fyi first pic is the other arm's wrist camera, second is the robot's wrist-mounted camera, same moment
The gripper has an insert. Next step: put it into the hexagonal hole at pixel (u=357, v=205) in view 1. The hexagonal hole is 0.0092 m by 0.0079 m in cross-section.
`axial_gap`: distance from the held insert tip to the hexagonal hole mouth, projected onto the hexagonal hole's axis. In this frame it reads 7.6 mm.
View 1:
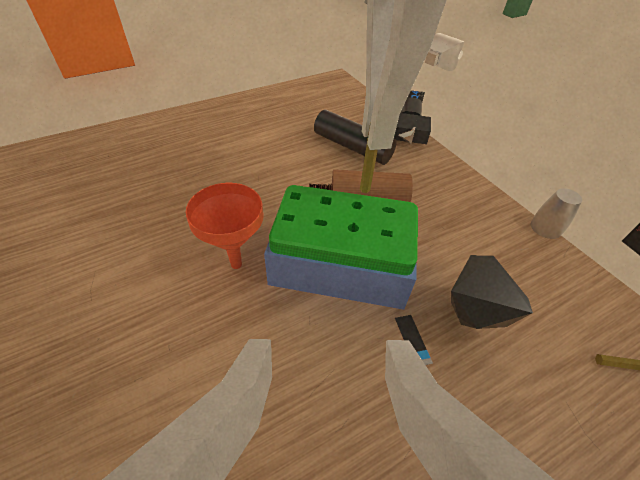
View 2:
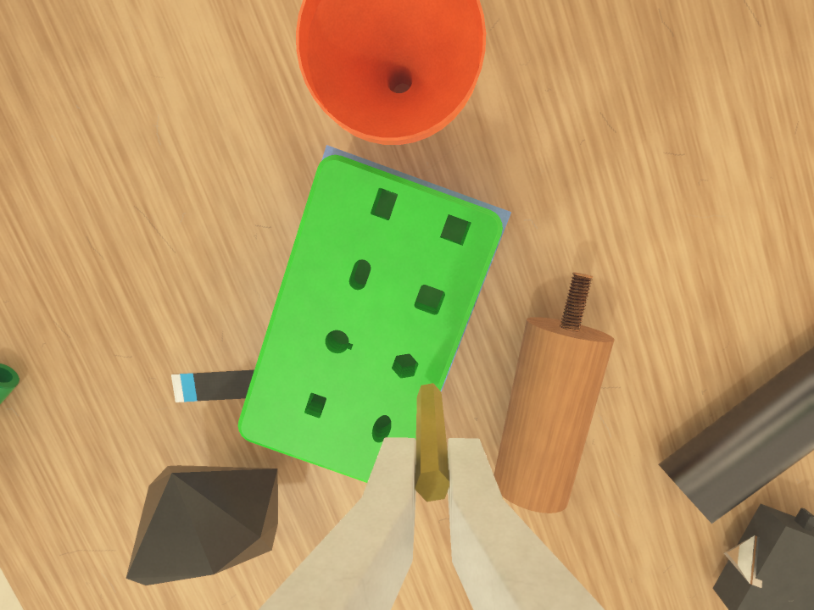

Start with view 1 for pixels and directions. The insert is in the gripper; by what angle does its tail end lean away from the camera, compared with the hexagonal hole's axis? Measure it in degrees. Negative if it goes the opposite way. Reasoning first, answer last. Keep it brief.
If it were straight, the insert would be seen about 50° from end-on
It's seen about 51° from end-on
Its tail end leans 51 - 50 = 1° farther from the camera, so its leading end points closer to the camera
Answer: 1

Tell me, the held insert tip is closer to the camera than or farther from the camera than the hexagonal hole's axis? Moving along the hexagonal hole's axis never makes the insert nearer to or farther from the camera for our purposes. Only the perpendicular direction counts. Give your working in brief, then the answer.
View 1: leading end at (364, 189), hexagonal hole at (357, 205)
View 2: leading end at (429, 394), hexagonal hole at (405, 366)
Let g be the gap along the axis, d the offset away from view 1's camera, and s the offset to the right in view 1
s ≈ 3.8 mm
In view 1 it looks 12.2 mm out along the axis: 0.74 g + 0.68 d - 0.01 s = 12.2
In view 2 it looks 9.0 mm across the axis (right is positive): 0.98 d - 0.19 s = 9.0
Solving: g = 7.4 mm, d = 9.9 mm
Answer: Farther

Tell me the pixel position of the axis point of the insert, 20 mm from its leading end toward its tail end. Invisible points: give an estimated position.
(368, 167)

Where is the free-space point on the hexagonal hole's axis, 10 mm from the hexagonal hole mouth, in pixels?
(358, 195)

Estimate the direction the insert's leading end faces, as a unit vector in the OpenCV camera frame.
[-0.02, 0.67, 0.74]

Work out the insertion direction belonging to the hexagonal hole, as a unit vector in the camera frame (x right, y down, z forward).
[-0.02, 0.66, 0.75]

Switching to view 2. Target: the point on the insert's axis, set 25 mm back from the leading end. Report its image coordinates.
(430, 427)

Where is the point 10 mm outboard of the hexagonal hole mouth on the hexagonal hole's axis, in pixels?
(403, 375)

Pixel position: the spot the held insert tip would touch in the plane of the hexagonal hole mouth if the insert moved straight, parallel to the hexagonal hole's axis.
(429, 386)

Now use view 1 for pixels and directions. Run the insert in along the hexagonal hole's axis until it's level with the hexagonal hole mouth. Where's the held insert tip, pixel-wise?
(363, 197)

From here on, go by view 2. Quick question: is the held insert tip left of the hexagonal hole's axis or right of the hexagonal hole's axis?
Right

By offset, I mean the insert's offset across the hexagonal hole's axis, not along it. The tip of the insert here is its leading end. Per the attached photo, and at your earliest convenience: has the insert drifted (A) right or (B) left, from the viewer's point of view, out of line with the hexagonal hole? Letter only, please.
A
